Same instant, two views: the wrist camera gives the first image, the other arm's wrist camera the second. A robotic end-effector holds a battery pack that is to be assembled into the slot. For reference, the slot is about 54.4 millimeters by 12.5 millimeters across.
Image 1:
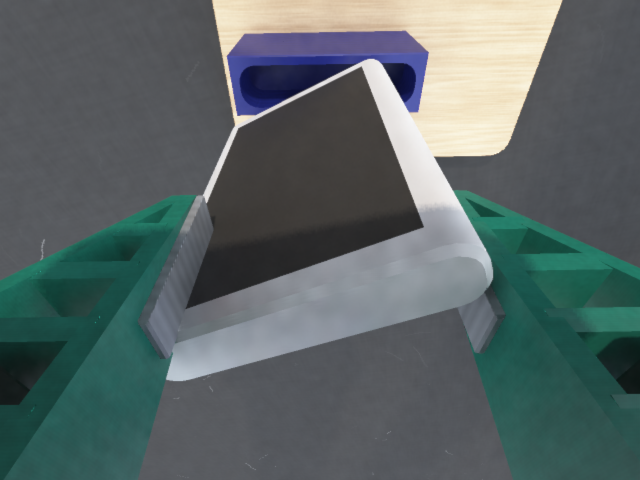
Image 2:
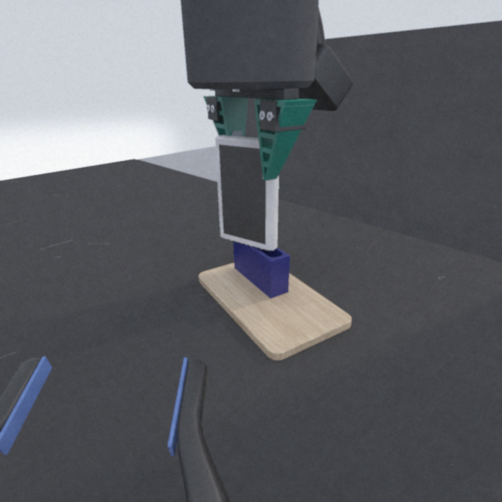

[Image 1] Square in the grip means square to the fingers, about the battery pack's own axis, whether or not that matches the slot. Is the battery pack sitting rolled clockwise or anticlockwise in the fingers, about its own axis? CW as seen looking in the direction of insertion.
Anticlockwise
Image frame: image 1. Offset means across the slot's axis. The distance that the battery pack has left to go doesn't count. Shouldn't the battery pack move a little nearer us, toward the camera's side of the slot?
Yes
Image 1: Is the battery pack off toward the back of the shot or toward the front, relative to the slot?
Toward the back
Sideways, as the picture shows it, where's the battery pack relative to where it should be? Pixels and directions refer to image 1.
Too far left
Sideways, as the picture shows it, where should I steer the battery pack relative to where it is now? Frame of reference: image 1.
Further right
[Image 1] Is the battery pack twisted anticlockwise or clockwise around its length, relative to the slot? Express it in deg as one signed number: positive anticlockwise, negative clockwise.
24.6
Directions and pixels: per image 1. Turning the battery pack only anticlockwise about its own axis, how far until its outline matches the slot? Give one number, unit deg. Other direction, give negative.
-24.6
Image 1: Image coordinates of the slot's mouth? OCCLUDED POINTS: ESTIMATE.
[327, 86]
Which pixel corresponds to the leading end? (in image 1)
[305, 110]
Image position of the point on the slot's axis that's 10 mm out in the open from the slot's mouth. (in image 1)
[328, 97]
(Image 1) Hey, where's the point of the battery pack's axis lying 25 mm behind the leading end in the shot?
[303, 144]
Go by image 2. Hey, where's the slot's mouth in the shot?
[259, 244]
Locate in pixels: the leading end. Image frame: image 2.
[247, 241]
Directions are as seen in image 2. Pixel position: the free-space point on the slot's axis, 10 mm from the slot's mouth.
[259, 232]
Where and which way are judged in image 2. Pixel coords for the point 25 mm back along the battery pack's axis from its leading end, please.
[247, 213]
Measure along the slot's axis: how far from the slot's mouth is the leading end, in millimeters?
0.8 mm
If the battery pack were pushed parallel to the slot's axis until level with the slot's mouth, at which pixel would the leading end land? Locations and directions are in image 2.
[247, 242]
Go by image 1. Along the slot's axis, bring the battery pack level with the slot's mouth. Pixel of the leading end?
[305, 109]
